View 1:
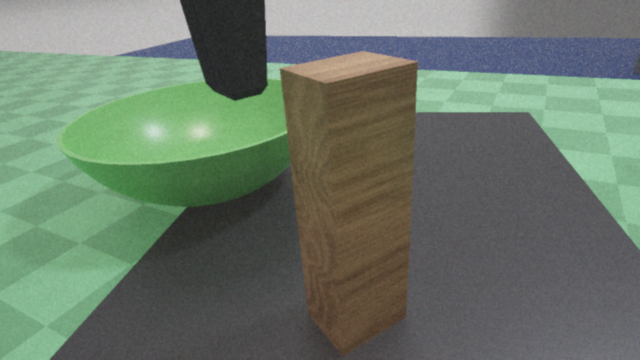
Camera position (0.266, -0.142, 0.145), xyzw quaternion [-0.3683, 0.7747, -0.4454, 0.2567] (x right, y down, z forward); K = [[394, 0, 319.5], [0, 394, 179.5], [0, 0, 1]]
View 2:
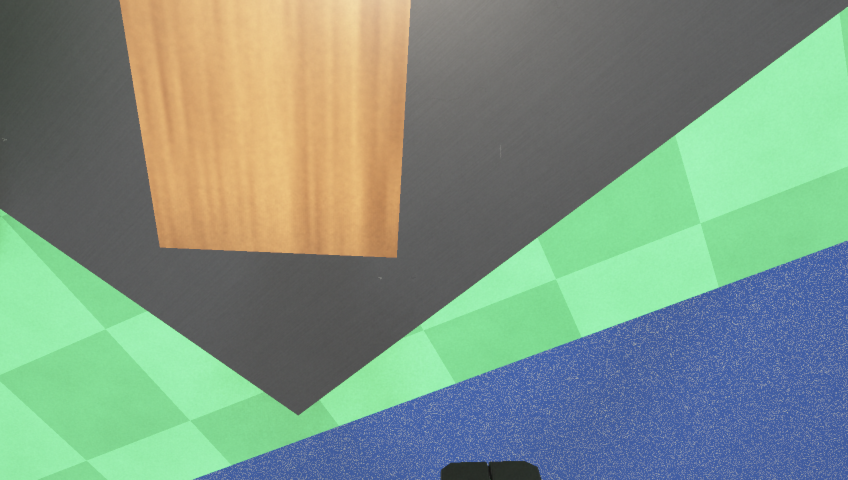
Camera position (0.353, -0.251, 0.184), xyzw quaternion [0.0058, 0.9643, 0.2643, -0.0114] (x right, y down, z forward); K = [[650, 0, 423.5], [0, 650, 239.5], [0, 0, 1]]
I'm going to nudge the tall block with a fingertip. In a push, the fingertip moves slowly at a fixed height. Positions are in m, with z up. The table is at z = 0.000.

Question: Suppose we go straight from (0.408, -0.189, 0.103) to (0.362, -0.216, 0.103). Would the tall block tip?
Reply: Yes.
